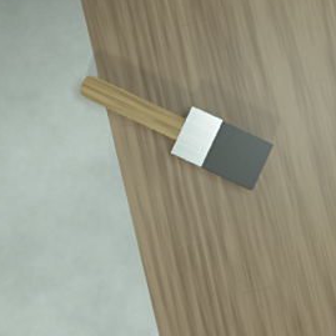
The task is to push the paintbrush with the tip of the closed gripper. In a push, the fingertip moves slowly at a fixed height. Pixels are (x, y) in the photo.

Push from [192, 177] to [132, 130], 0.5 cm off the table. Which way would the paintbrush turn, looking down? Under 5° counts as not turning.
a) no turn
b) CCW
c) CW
a
